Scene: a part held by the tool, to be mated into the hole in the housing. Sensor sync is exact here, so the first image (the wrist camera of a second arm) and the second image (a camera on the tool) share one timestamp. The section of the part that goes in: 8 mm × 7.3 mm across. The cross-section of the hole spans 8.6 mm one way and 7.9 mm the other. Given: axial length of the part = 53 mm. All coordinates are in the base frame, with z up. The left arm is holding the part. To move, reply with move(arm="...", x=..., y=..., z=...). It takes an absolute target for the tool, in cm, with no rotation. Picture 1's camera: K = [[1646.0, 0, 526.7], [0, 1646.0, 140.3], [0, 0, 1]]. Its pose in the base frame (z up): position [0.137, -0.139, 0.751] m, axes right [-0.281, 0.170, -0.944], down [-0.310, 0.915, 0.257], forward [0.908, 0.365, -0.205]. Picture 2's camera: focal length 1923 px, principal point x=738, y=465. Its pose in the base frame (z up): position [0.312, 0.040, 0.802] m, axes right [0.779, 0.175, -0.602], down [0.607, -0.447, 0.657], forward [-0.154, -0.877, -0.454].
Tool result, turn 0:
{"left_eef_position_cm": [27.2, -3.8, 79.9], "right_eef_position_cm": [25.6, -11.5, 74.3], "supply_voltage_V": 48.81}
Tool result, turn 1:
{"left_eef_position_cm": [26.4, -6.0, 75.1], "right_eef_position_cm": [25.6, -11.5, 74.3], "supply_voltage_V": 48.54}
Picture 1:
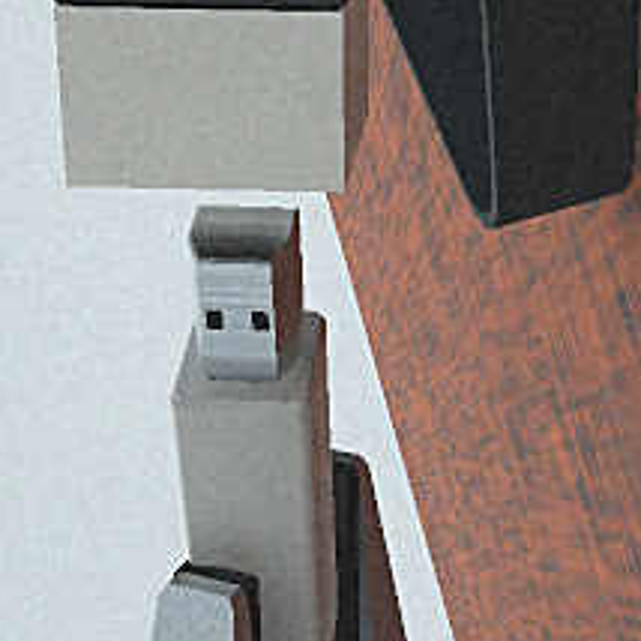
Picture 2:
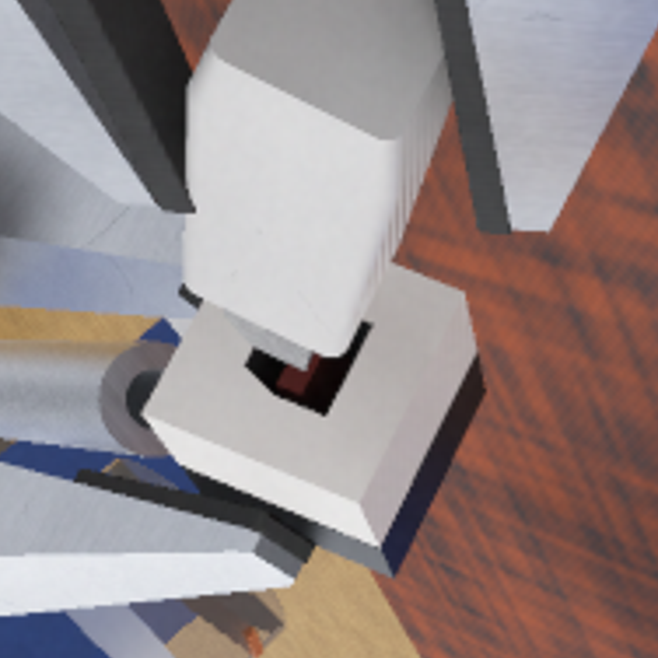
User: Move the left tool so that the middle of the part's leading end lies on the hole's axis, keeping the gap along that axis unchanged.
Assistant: move(arm="left", x=26.5, y=-6.0, z=75.2)
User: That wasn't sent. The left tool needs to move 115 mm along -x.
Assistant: move(arm="left", x=14.9, y=-6.0, z=75.1)
